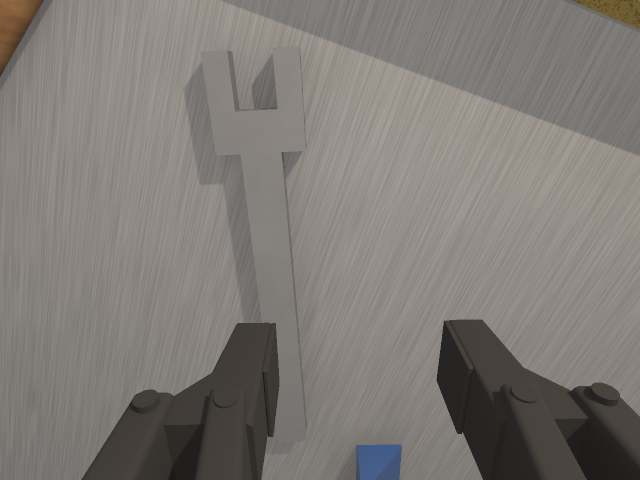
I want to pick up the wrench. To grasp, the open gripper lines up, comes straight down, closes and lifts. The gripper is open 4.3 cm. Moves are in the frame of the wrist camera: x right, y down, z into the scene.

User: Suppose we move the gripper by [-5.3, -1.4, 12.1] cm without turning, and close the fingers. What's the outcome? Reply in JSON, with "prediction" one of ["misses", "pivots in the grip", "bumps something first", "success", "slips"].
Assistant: {"prediction": "misses"}

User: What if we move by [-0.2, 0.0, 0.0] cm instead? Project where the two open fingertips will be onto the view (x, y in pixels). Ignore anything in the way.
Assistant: [271, 353] and [433, 351]

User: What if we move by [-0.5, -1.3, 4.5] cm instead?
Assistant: [276, 284] and [390, 282]

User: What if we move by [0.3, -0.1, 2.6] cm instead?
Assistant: [294, 328] and [424, 326]

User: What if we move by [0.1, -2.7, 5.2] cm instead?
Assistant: [293, 246] and [401, 245]
